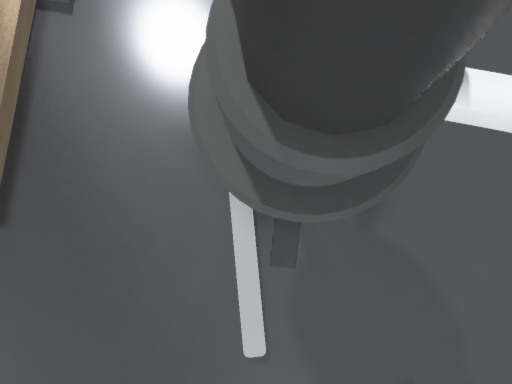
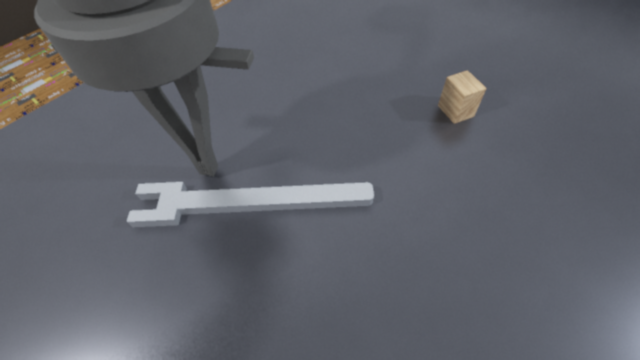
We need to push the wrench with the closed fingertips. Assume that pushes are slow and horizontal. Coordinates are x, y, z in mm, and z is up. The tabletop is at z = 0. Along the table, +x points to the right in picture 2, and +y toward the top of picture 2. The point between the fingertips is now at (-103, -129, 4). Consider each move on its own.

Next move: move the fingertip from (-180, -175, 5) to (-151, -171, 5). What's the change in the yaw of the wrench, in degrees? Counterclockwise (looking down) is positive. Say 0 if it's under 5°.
0

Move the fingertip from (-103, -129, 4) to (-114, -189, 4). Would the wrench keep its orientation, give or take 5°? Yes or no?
No

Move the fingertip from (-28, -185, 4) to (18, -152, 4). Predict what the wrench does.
It slides, and turns counterclockwise by about 10° (seen from above).

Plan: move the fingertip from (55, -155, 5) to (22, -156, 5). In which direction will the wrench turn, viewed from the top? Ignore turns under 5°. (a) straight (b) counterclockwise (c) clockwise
a

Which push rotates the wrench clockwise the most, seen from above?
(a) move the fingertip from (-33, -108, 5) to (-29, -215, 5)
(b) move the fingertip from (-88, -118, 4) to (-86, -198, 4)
(a)

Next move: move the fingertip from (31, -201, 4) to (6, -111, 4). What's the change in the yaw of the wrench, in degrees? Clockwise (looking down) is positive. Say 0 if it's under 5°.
-27

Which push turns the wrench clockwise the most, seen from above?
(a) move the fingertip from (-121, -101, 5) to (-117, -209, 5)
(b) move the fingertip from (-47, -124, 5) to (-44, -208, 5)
(b)

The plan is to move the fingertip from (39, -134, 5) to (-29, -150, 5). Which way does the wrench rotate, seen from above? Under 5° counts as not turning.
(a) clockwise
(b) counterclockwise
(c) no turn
c

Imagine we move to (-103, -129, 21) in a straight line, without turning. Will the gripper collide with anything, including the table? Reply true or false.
false

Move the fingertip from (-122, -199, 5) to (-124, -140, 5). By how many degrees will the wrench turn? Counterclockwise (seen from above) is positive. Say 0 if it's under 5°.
-23
